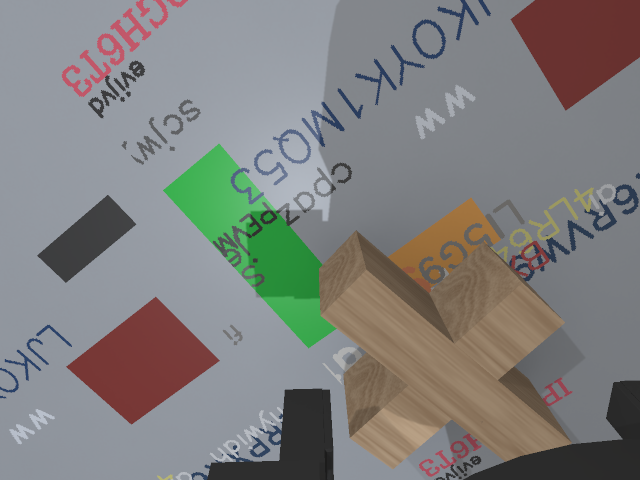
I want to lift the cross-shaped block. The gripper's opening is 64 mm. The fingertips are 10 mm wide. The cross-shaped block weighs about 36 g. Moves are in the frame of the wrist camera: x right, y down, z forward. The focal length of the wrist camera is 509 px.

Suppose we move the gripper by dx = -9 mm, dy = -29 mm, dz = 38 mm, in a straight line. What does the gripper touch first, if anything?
The cross-shaped block
